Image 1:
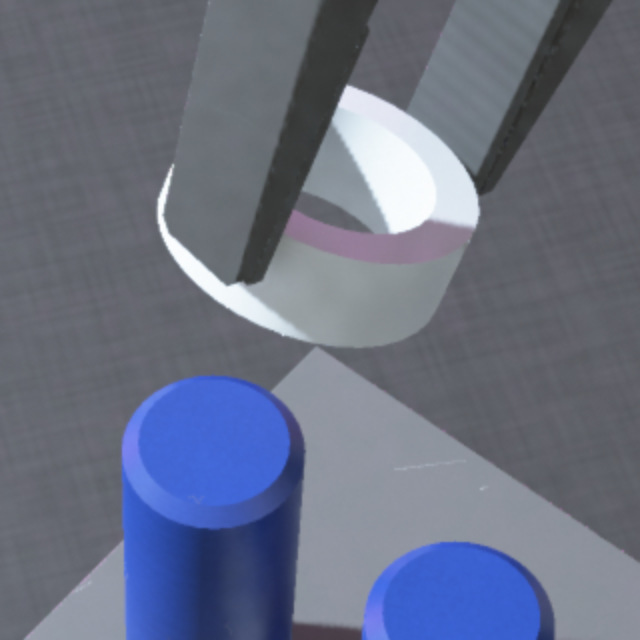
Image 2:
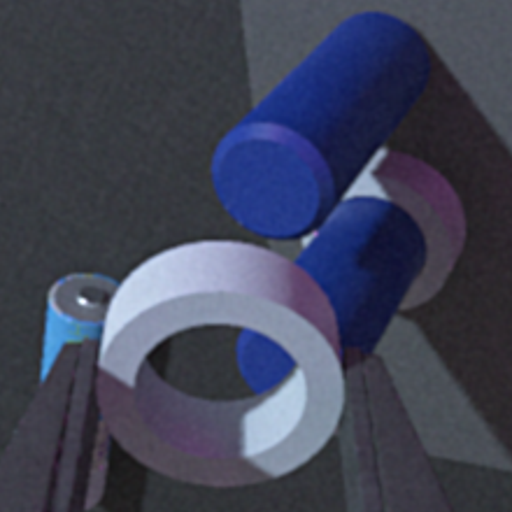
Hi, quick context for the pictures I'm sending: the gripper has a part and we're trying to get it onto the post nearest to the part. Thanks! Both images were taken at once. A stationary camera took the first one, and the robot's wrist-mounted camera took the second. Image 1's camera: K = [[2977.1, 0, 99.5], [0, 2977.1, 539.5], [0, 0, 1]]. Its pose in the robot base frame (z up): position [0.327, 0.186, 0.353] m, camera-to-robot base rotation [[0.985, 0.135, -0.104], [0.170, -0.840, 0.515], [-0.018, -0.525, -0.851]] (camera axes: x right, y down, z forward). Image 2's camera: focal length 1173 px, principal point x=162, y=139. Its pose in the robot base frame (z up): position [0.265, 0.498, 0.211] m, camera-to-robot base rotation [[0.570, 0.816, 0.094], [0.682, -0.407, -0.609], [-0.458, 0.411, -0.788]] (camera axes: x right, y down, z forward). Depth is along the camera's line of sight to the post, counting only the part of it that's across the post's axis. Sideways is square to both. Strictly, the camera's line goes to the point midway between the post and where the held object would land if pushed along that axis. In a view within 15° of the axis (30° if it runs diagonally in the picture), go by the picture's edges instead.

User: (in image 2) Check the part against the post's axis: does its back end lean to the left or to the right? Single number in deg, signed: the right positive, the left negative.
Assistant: 20
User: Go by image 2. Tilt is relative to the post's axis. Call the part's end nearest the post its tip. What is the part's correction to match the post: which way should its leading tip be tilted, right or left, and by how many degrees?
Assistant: Right, 20 degrees
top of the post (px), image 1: x=213, y=441
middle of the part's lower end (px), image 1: x=299, y=250
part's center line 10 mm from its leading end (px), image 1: x=329, y=180
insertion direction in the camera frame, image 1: [0.02, 0.53, 0.85]
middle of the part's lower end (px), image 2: x=220, y=338
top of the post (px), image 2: x=267, y=188
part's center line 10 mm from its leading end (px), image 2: x=219, y=383
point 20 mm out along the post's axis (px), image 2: x=217, y=245
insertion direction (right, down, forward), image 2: [0.46, -0.41, 0.79]
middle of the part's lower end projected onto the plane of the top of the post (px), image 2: x=310, y=222
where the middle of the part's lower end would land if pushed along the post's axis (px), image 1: x=287, y=428
